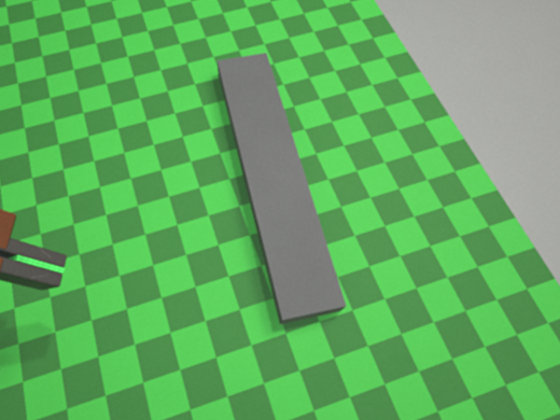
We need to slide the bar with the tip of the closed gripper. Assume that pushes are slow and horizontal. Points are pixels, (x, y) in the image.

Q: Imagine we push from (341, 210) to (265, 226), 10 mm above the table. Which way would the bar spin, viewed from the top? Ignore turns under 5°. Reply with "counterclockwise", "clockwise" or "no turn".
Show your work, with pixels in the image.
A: In the image, it goes mostly left.
The center of mass is at (272, 172).
The push's line passes below the center of mass.
Pushing left, below the center of mass, turns it clockwise.
Answer: clockwise
